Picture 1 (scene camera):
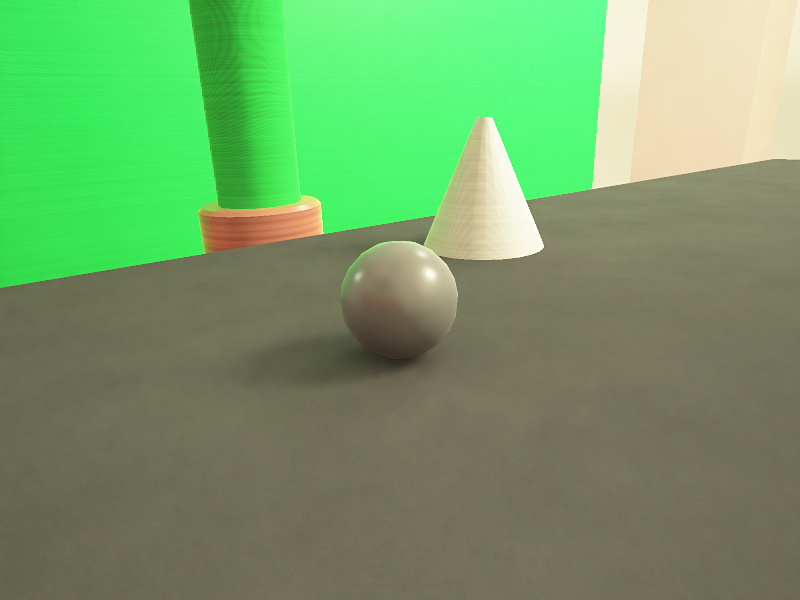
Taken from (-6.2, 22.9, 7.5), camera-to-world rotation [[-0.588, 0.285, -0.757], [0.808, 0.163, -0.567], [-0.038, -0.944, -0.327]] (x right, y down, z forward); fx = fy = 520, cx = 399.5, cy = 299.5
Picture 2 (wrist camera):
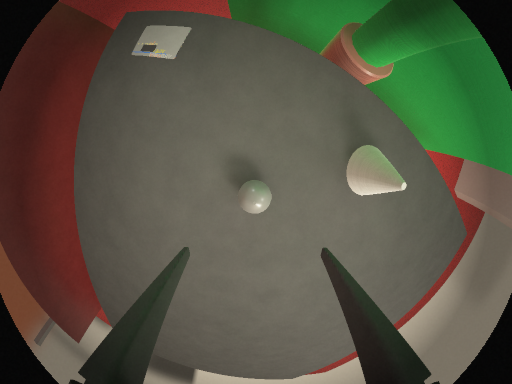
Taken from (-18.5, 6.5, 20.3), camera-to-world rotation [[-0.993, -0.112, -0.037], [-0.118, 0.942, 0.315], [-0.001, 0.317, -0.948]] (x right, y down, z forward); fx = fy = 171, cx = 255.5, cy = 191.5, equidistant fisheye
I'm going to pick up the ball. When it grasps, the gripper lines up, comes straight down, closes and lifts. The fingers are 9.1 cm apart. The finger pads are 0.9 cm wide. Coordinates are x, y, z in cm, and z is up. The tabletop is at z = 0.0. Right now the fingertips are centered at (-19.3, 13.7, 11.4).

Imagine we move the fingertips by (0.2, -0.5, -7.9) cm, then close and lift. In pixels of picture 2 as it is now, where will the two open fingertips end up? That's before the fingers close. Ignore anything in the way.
(212, 202) and (297, 202)

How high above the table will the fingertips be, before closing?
3.6 cm

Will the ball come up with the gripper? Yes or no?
No
